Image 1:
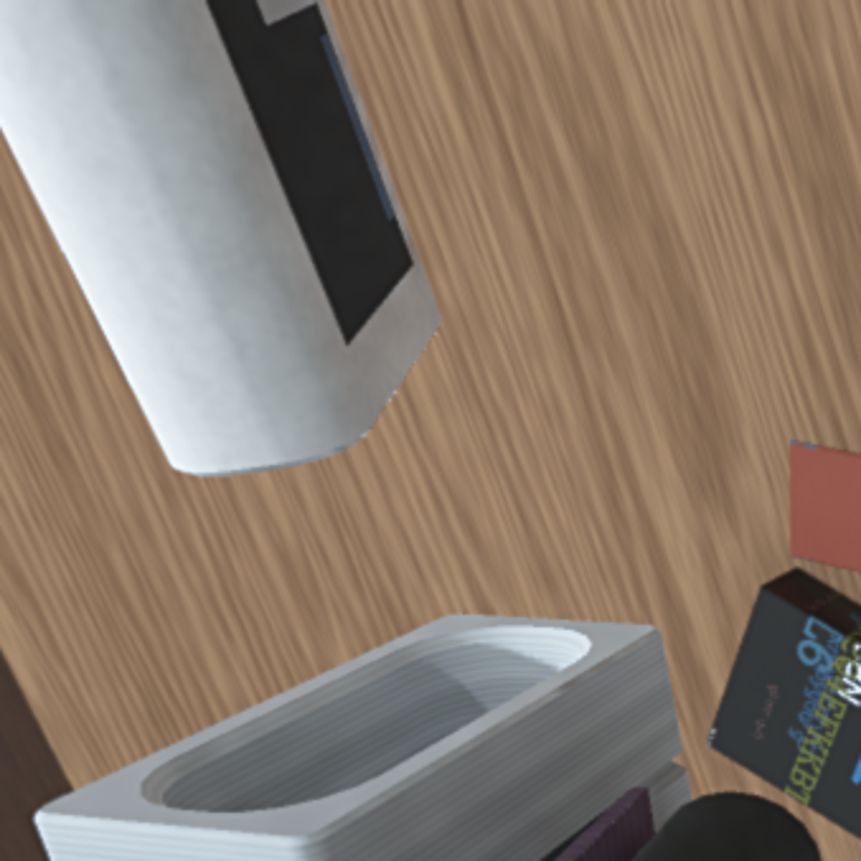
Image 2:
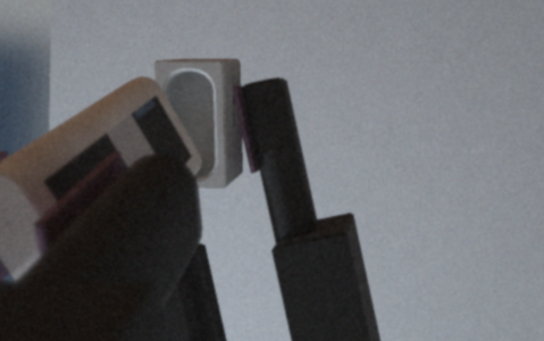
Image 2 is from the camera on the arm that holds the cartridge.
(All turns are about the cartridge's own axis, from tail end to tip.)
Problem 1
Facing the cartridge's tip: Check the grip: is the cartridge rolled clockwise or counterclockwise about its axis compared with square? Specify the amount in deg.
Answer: Clockwise, 25°
